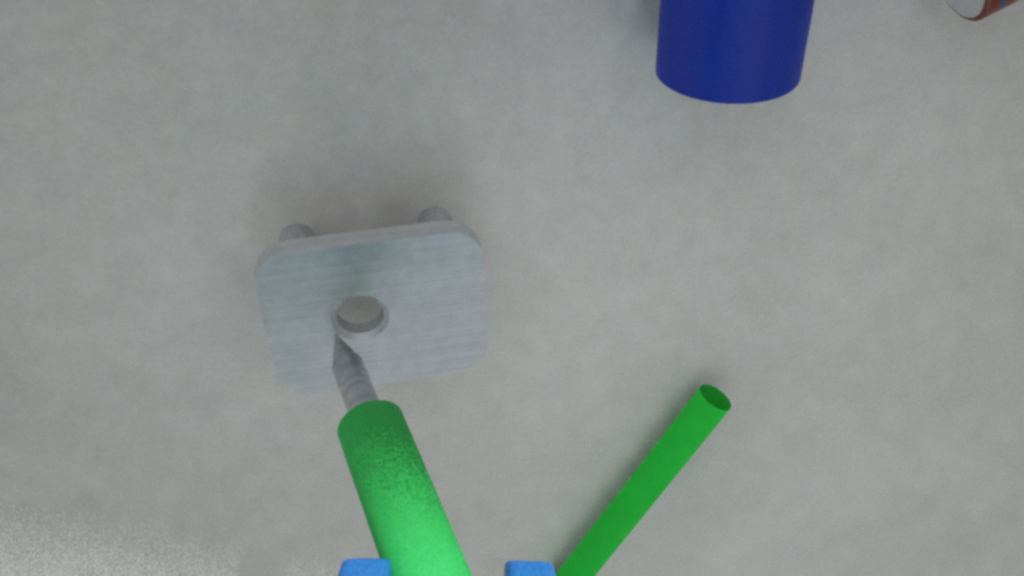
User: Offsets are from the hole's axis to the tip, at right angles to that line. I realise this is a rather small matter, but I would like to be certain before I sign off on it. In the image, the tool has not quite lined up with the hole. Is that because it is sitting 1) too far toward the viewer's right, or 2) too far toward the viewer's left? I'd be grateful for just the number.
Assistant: 2

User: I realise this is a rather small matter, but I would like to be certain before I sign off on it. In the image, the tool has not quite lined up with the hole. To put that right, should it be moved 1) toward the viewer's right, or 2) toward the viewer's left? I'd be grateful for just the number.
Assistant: 1

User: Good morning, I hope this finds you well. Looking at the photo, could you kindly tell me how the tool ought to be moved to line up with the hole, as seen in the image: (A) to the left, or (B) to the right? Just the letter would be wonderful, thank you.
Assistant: B

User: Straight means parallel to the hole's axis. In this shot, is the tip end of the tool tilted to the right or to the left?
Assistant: It's tilted to the left.

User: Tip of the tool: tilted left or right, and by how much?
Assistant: Left by 12°

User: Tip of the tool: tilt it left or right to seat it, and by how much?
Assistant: Right by 12°

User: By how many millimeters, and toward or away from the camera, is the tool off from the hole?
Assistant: 2.9 mm away from the camera.
